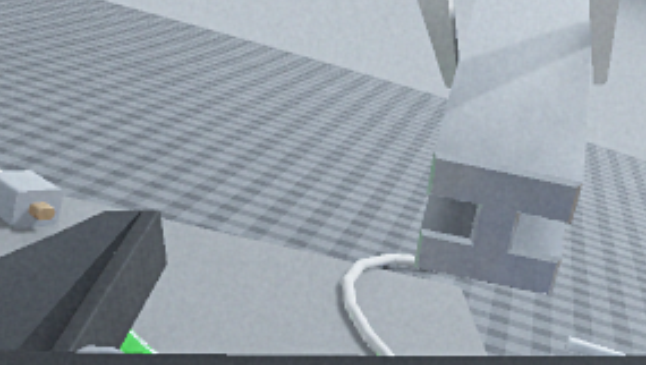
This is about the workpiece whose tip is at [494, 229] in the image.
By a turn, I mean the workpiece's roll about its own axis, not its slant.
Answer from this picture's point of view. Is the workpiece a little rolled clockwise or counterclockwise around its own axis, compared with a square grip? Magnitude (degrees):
15° clockwise
